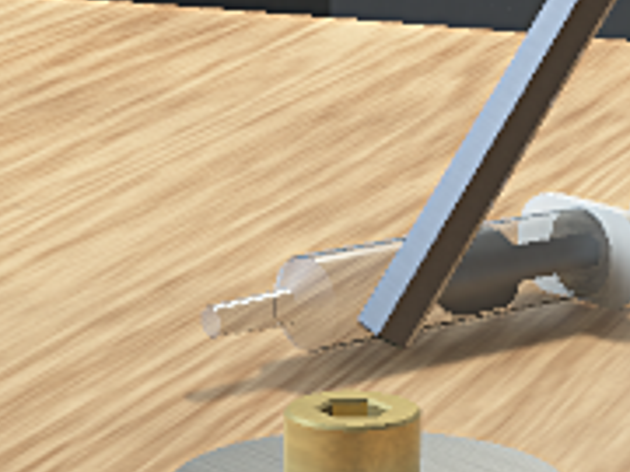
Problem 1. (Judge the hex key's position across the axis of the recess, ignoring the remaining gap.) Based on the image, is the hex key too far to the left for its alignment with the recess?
No
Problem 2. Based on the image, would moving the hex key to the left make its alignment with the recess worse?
No
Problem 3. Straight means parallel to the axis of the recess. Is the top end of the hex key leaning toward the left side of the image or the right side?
Right side
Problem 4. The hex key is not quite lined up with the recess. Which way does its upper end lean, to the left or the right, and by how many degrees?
To the right, 29°
